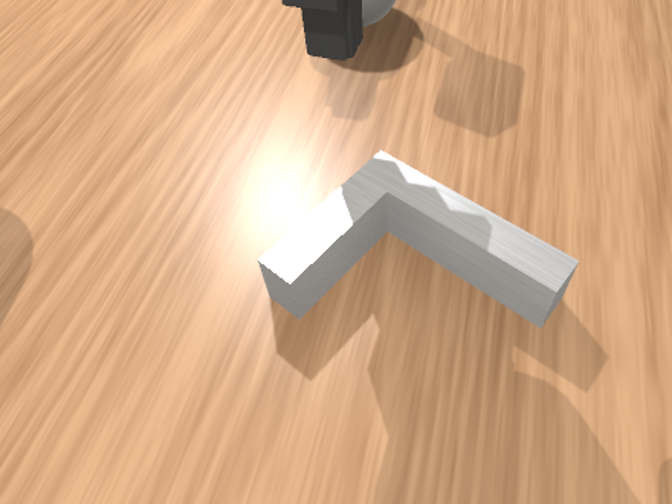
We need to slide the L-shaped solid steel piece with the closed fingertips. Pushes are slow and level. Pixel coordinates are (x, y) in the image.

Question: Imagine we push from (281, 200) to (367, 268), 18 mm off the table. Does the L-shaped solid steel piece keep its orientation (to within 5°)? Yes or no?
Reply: No
